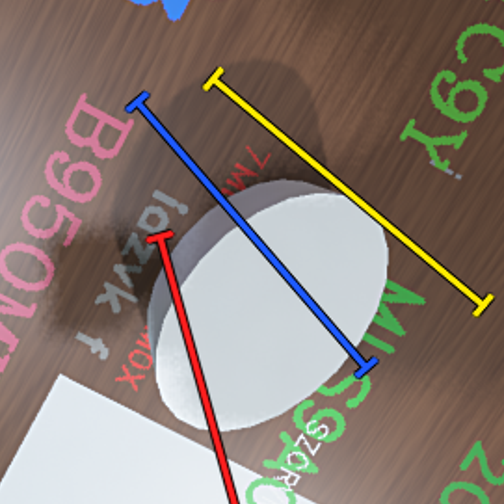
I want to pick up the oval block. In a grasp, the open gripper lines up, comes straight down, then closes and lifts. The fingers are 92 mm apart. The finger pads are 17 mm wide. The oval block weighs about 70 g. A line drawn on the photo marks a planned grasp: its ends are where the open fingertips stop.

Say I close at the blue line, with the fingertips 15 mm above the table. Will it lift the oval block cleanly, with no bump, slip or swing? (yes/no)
yes
